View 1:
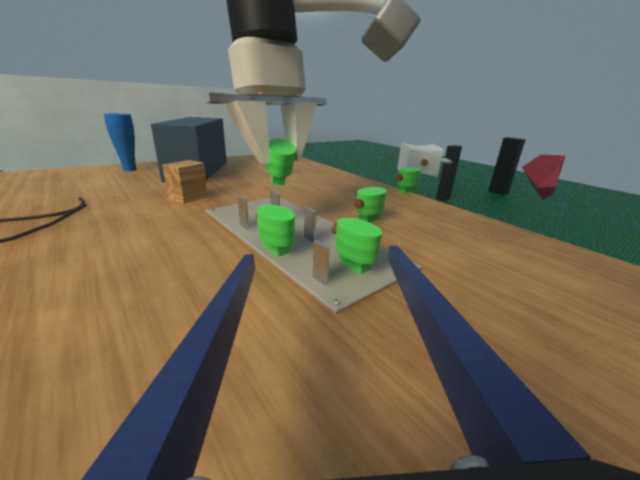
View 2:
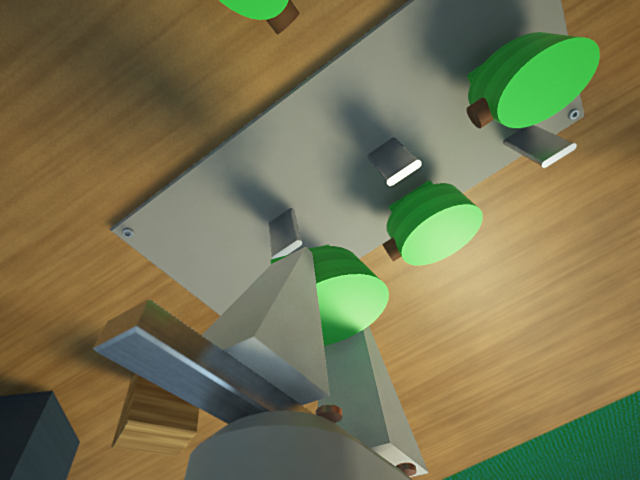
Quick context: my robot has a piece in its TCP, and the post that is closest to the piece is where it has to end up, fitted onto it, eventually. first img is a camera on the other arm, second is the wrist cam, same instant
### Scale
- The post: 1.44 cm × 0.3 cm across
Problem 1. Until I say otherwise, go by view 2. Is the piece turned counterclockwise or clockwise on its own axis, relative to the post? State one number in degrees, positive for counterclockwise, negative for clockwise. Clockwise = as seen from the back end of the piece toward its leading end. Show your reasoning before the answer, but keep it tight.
Across its leading end, its midline runs from [272, 272] to [330, 257]
Matched to the post, that would run from [278, 285] to [325, 244]
So it's rolled about 30° clockwise
So: -30
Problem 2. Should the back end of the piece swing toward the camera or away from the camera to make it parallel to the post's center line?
Away
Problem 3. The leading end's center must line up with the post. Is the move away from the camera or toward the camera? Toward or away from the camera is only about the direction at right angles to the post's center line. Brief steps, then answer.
View 2: leading end at [302, 264], post at [287, 250]
View 1: leading end at [277, 179], post at [275, 192]
Let g be the gap along the axis, d the offset away from view 2's camera, and s the offset to the right in view 2
s ≈ 4.7 mm
In view 2 it looks 6.0 mm out along the axis: 0.57 g + 0.82 d - 0.02 s = 6.0
In view 1 it looks 11.9 mm out along the axis: 0.96 g - 0.02 d - 0.29 s = 11.9
Solving: g = 13.8 mm, d = -2.1 mm
So: Away
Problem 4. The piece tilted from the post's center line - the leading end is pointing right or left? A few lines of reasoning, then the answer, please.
Leading end at [302, 264]
30 mm back along its center line: [333, 309]
If it were straight, that would be at [314, 323]
The difference has a component of 20.6 px right
At about 3.3 px/mm, that's 20.6 / 3.3 = 6.2 mm
Its back end leans asin(6.2 / 30) = 12° that way, so its leading end points left
So: Left
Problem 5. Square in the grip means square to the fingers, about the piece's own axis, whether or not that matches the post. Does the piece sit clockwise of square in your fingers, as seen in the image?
Yes
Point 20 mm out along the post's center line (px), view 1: [274, 171]
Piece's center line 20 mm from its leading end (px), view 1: [280, 158]
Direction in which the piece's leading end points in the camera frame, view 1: [-0.21, 0.79, 0.57]
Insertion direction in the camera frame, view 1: [-0.05, 0.90, 0.43]
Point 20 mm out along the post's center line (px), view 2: [292, 282]
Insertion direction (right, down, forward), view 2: [-0.17, -0.54, 0.82]
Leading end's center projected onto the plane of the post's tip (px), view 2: [297, 244]
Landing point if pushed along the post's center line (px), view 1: [278, 194]
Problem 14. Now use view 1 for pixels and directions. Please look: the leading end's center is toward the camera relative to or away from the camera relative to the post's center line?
Toward
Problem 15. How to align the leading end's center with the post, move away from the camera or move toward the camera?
Away
